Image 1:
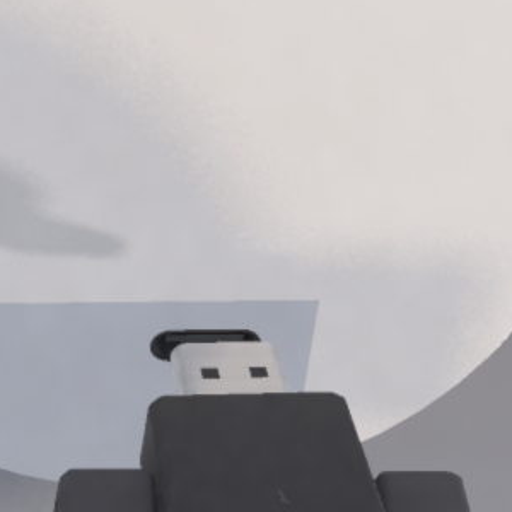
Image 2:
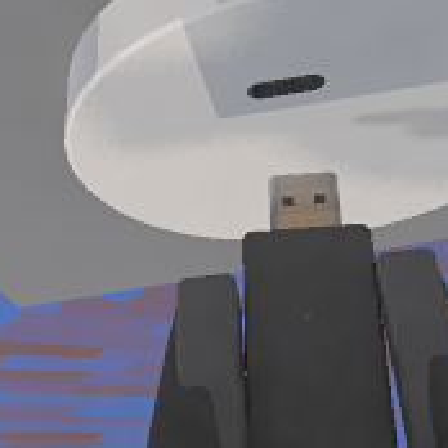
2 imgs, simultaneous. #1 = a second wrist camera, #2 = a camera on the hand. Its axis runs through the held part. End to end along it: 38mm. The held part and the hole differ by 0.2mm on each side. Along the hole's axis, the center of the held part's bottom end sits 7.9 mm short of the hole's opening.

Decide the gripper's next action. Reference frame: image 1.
Tilt the held part's tail end 4° left, pivoting on its tip. Roll it 4° counterclockwise, as seen from its tail end. Move the held part 1 mm left and 7 mm away from the camera. Then guide it straight in.
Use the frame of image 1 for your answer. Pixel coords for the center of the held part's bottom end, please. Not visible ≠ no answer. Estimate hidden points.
[223, 352]
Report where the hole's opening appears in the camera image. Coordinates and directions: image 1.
[205, 345]
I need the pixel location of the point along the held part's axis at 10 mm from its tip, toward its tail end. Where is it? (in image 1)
[250, 458]
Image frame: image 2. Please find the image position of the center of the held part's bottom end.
[302, 176]
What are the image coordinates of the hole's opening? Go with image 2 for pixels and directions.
[286, 86]
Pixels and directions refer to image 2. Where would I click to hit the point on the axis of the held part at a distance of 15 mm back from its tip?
[312, 312]
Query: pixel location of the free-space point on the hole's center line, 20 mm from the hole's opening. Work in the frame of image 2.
[309, 256]
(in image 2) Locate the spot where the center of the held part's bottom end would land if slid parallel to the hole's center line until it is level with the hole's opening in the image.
[294, 117]
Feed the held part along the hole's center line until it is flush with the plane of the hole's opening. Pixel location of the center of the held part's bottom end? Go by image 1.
[212, 278]
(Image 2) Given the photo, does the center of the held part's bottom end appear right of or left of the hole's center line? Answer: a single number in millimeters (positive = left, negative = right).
0
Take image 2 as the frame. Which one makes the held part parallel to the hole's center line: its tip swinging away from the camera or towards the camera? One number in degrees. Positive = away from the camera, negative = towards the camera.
3
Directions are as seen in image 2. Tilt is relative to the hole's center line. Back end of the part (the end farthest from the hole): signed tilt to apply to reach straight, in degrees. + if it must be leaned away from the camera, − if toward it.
-3°
